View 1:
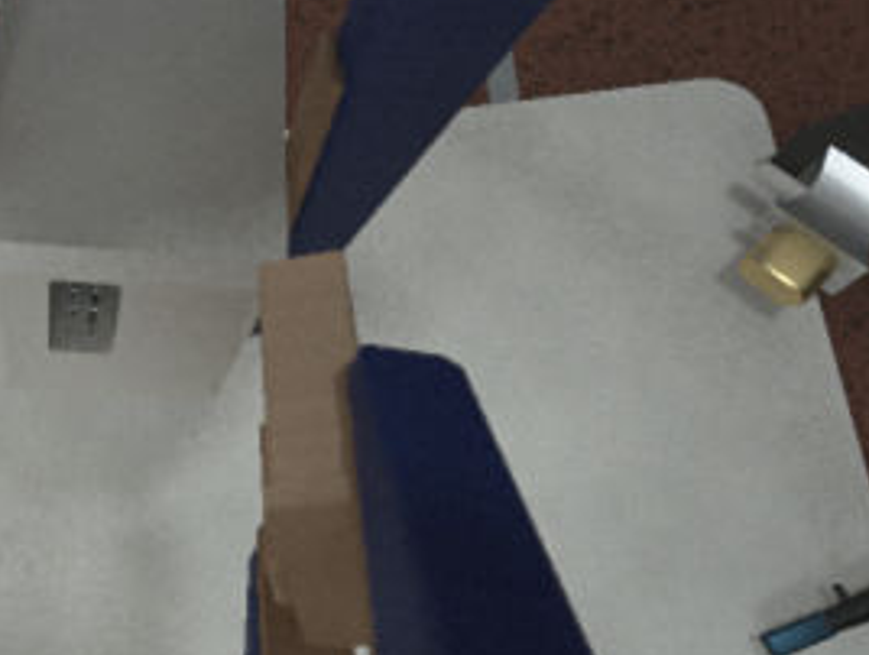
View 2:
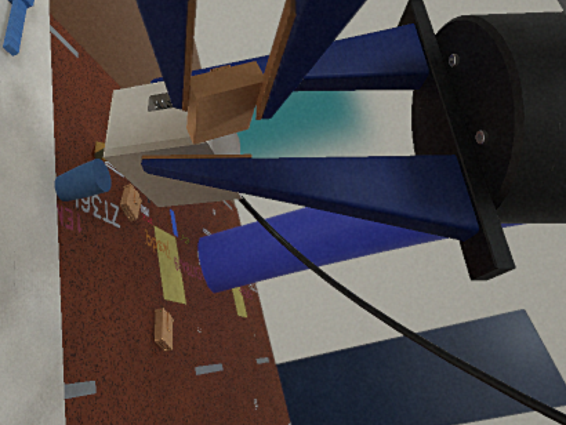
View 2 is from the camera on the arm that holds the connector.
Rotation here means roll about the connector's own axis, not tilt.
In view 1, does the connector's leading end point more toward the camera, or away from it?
away
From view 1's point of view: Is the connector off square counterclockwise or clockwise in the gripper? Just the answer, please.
counterclockwise
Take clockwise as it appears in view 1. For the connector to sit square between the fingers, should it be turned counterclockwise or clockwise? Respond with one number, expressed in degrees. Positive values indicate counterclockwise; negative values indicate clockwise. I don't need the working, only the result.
-26
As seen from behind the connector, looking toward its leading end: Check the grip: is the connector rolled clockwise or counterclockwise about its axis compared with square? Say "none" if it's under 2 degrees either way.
counterclockwise
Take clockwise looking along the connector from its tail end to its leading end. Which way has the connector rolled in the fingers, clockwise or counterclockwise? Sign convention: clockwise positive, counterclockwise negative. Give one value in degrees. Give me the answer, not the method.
-26
